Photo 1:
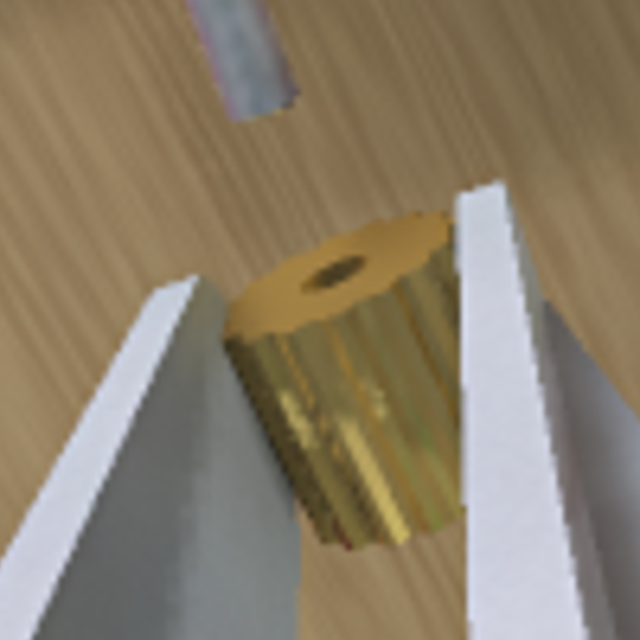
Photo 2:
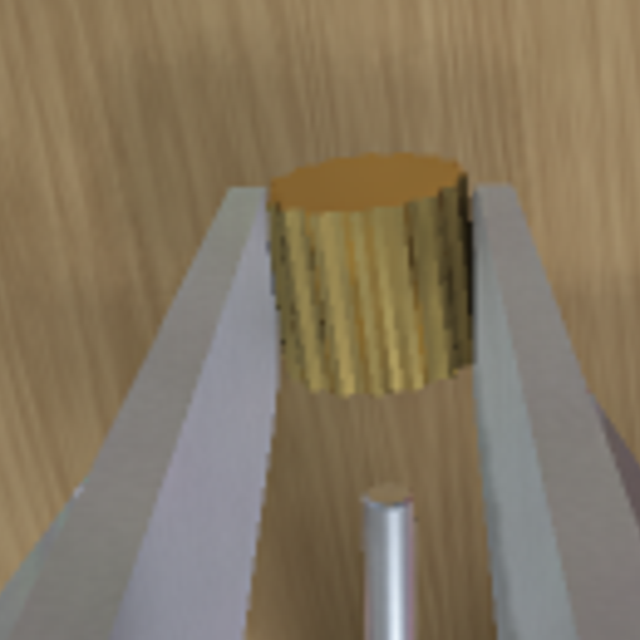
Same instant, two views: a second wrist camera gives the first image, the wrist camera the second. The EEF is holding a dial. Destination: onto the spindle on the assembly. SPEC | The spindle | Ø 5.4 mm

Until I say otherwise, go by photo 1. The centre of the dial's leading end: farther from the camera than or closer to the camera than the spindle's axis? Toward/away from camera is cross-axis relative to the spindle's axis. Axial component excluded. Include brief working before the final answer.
Photo 1: leading end at [334, 273], spindle at [266, 111]
Photo 2: leading end at [384, 355], spindle at [388, 493]
Let g be the gap along the axis, d the offset away from photo 1's camera, and s the offset to the right in photo 1
s ≈ 0.7 mm
In photo 1 it looks 12.8 mm out along the axis: 0.98 g - 0.2 d = 12.8
In photo 2 it looks 13.8 mm out along the axis: 0.89 g + 0.46 d + 0.07 s = 13.8
Solving: g = 13.7 mm, d = 3.3 mm
Answer: farther

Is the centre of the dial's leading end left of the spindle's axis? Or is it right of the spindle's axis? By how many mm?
right, 0.7 mm
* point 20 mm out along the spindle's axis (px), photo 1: [356, 365]
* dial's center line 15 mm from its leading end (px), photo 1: [415, 443]
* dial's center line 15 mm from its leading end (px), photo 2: [366, 212]
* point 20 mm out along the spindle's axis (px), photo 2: [385, 309]
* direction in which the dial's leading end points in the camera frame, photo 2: [0.10, 0.92, 0.38]
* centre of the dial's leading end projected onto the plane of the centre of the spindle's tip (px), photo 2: [385, 478]
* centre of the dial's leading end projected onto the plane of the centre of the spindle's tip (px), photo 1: [272, 99]

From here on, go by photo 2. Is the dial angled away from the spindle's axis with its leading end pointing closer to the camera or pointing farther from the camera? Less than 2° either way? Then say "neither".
neither
